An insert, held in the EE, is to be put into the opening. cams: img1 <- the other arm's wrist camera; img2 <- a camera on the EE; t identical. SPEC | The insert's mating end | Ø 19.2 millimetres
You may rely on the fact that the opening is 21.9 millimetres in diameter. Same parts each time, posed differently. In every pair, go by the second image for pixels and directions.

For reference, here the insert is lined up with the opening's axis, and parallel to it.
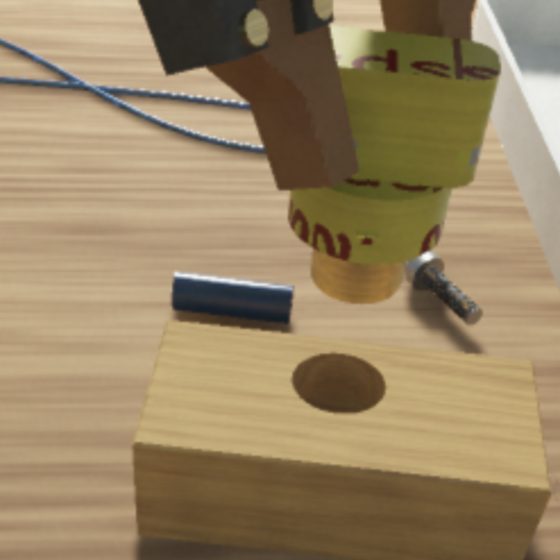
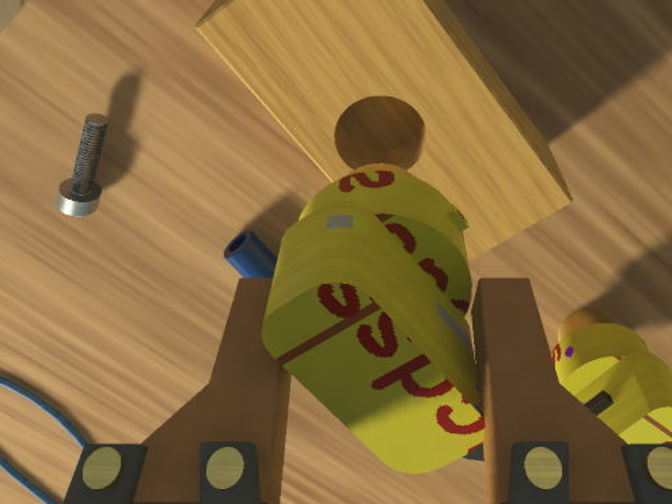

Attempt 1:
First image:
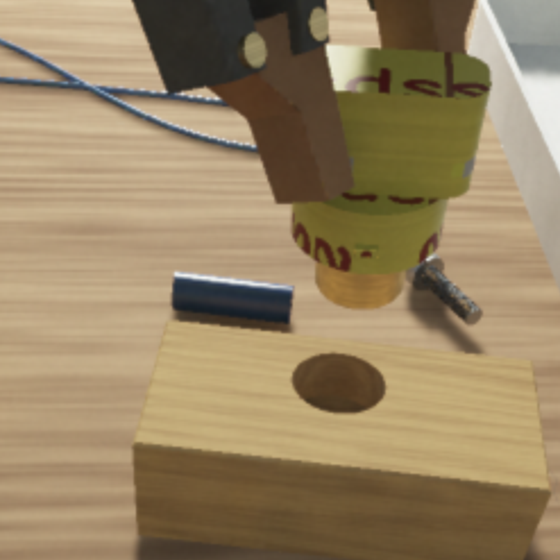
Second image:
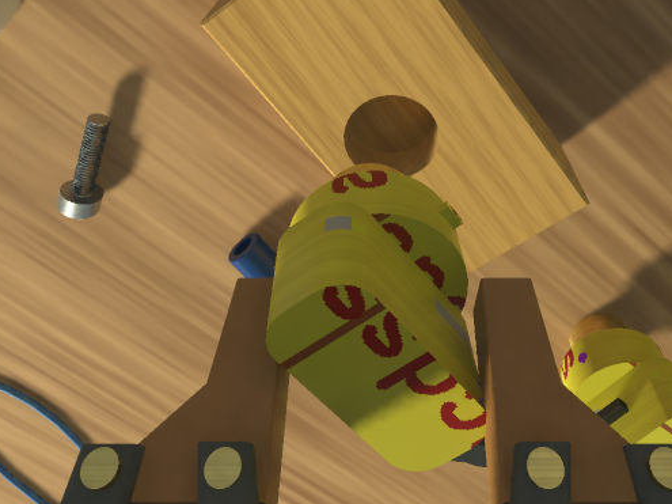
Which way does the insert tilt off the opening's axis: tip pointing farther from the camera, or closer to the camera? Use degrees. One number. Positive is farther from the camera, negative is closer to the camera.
-0.1

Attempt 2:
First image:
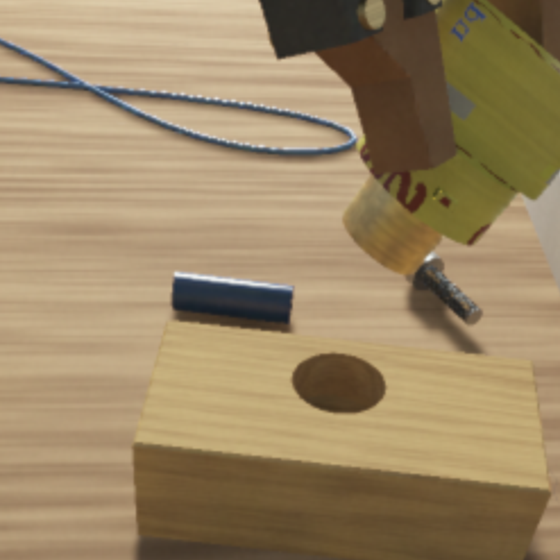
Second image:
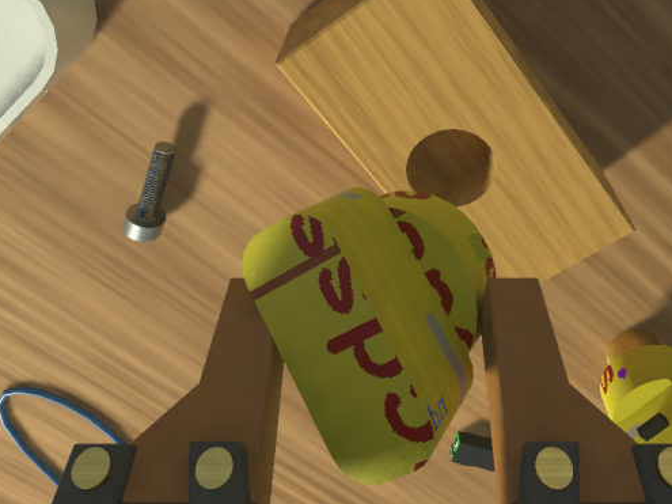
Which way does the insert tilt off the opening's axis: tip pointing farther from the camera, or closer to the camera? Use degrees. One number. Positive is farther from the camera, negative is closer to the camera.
23.3

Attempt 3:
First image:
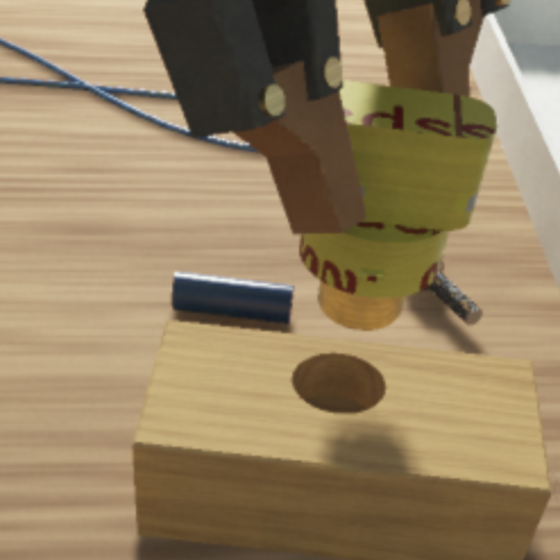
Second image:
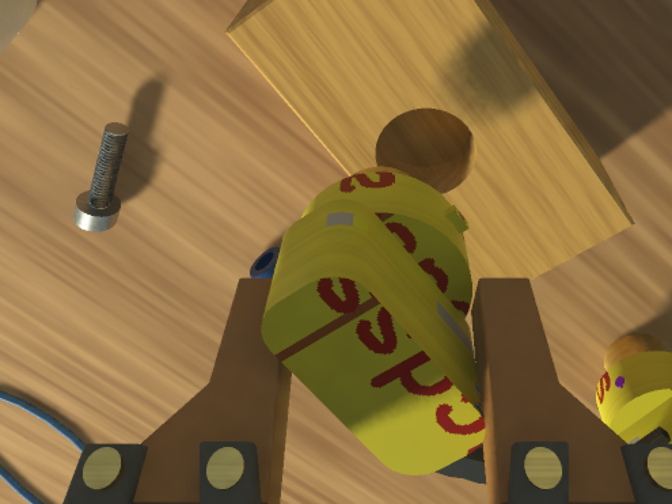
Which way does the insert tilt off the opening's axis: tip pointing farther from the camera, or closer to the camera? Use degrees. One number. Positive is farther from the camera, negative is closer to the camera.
1.9

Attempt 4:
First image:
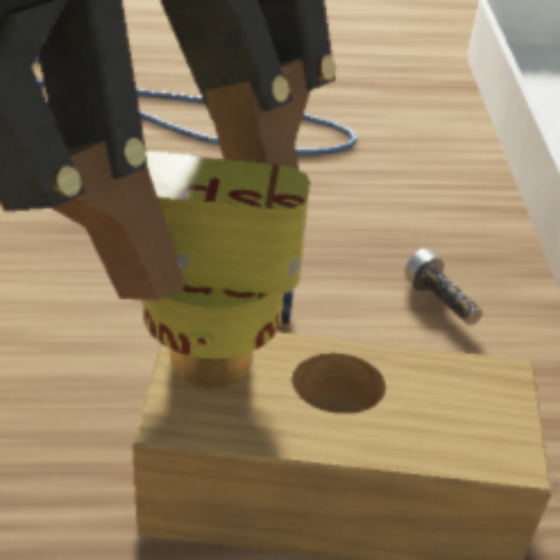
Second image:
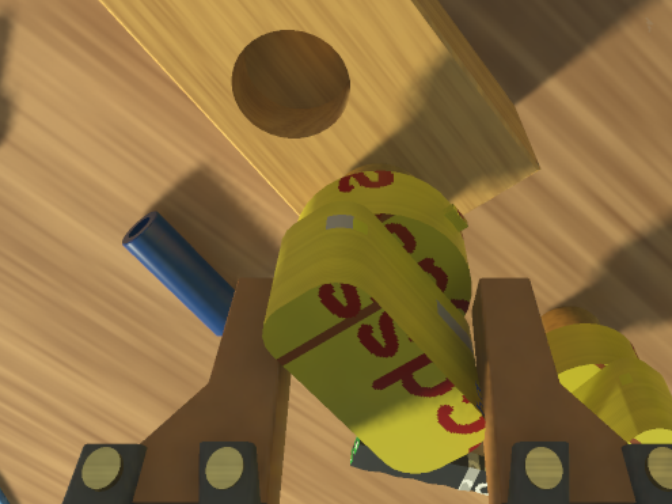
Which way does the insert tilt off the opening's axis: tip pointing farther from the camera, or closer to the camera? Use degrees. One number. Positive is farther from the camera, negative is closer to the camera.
0.1
